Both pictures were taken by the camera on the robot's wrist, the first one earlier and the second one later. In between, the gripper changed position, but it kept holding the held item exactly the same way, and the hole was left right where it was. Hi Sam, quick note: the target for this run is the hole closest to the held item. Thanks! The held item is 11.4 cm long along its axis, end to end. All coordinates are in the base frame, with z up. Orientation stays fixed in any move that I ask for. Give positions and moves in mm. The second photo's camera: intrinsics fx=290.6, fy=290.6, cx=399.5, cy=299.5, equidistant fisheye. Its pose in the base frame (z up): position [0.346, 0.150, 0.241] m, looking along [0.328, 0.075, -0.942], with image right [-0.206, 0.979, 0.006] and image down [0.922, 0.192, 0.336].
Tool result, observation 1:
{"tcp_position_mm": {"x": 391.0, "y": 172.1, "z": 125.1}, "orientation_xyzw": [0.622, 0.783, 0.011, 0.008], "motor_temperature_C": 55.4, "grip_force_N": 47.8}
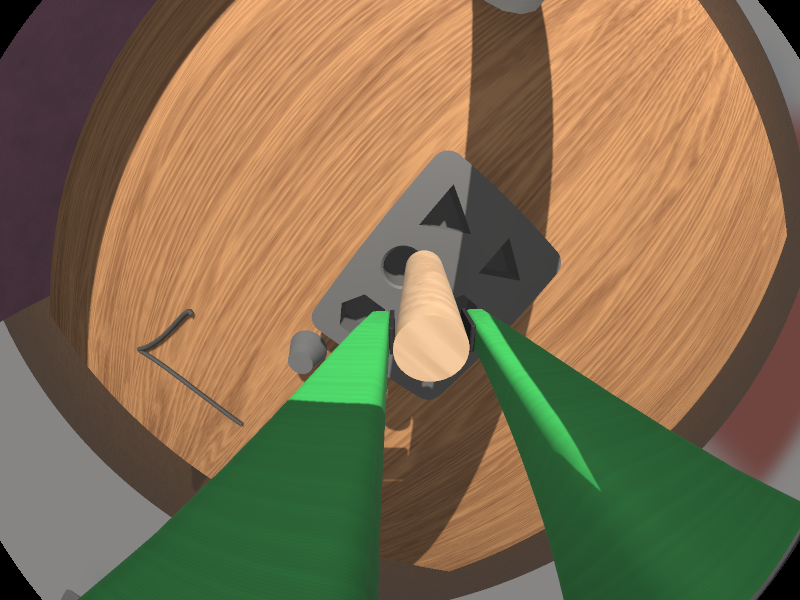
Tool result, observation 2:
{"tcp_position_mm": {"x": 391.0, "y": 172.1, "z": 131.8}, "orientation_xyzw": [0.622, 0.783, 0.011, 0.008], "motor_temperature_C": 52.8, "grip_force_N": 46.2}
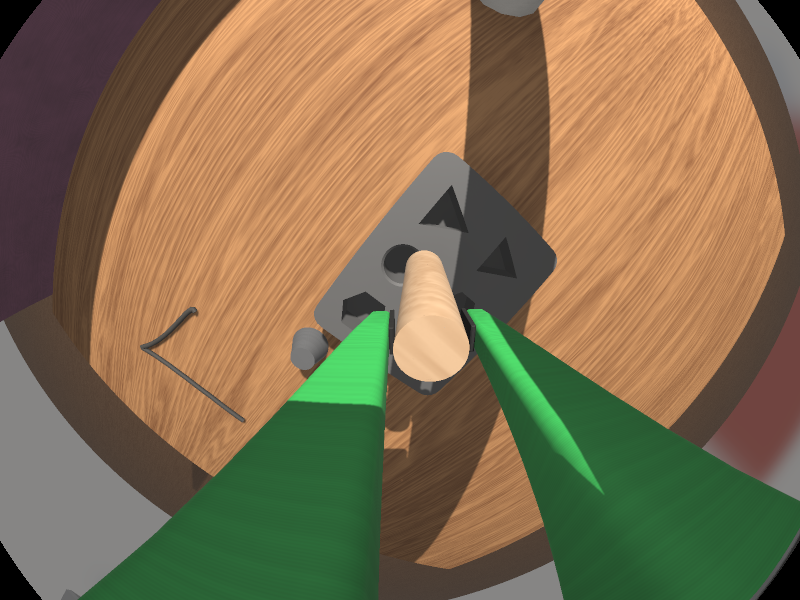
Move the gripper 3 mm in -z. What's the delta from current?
{"x": 0.0, "y": 0.0, "z": -3.0}
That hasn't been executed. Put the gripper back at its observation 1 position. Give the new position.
{"x": 391.0, "y": 172.1, "z": 125.1}
